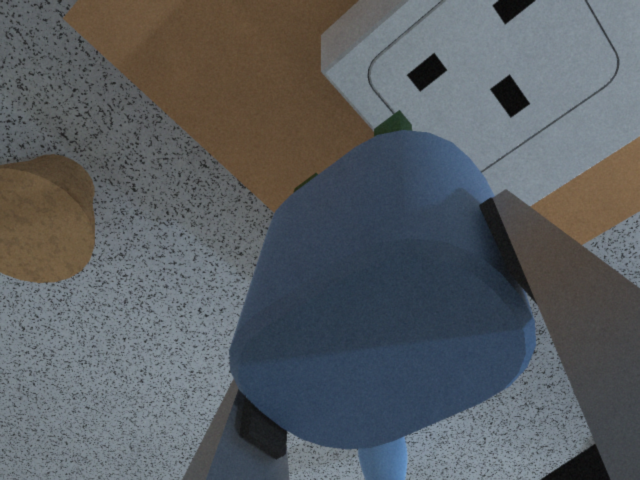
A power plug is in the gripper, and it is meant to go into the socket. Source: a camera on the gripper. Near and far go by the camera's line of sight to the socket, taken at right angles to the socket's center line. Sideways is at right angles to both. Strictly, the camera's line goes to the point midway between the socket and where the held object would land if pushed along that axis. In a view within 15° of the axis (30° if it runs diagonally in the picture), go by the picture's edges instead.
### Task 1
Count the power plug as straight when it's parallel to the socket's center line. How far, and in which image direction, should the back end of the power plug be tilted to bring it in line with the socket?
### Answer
5° to the right
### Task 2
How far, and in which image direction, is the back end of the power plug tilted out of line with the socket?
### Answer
5° to the left
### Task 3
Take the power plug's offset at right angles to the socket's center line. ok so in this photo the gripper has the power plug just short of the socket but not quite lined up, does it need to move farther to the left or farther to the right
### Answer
farther to the right
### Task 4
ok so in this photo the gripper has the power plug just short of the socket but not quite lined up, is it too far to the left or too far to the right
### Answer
too far to the left
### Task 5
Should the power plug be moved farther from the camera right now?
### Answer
No
